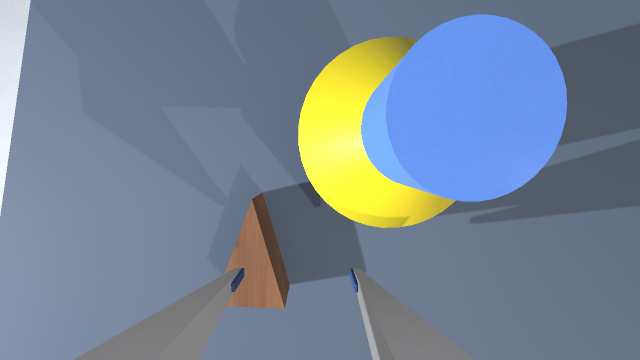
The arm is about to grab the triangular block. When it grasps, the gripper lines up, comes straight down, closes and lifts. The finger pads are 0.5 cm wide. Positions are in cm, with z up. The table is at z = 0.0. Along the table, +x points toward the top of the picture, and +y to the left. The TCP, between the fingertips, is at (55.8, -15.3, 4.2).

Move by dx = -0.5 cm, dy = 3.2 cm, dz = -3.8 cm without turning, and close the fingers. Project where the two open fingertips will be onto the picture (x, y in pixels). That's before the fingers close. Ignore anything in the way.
(216, 253) and (298, 253)

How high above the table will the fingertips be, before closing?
0.5 cm

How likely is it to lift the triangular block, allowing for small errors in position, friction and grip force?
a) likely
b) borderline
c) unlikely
a

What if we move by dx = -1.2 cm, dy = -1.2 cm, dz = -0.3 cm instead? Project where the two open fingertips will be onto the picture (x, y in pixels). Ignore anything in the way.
(267, 288) and (369, 288)

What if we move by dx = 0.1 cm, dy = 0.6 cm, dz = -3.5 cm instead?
(251, 245) and (334, 246)
